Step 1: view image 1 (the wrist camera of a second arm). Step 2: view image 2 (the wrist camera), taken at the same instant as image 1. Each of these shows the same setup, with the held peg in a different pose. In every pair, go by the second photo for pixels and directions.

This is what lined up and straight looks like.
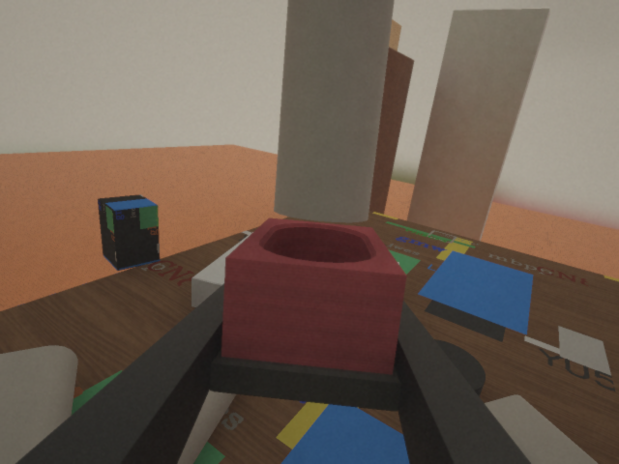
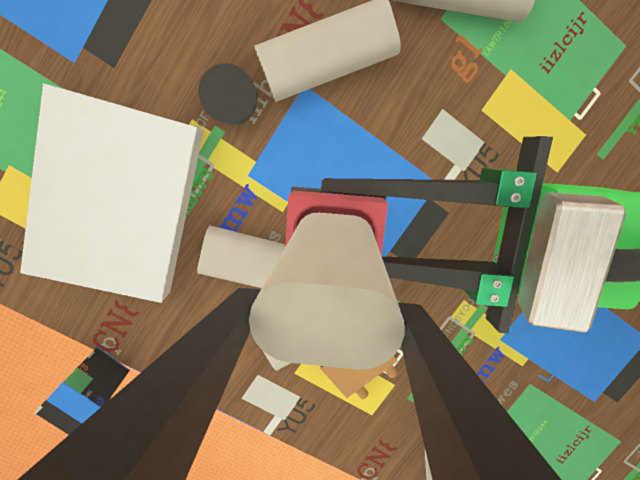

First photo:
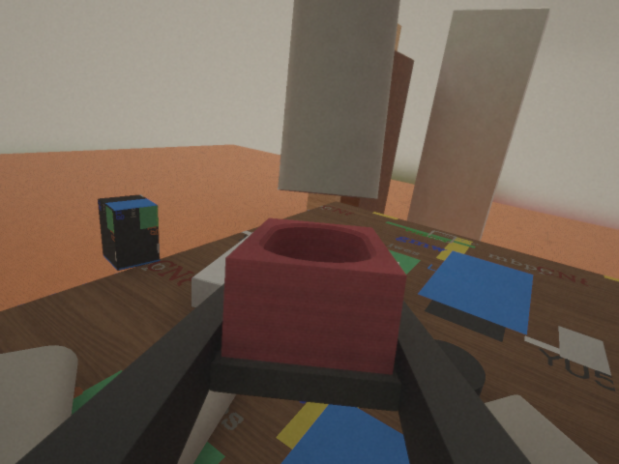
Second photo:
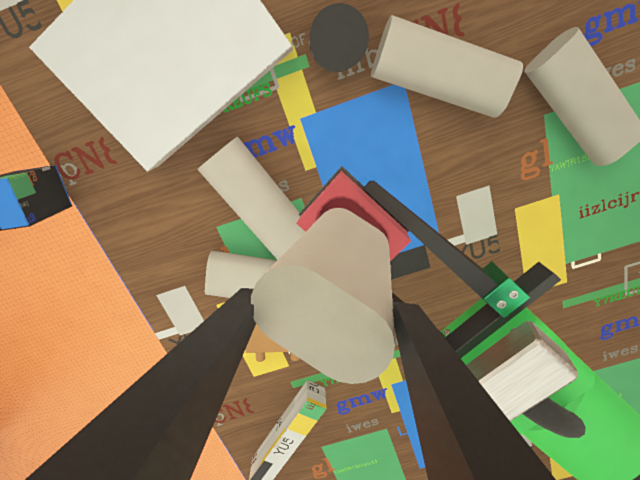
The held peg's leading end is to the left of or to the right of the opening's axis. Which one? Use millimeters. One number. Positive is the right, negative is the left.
0.0
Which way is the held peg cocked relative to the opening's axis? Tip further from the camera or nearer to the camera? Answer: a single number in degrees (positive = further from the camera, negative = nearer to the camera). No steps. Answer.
+3.5
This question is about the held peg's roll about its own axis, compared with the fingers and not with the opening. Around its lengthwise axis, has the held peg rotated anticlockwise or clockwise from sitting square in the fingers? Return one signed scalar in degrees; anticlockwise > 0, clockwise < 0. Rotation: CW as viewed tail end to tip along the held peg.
-27.3
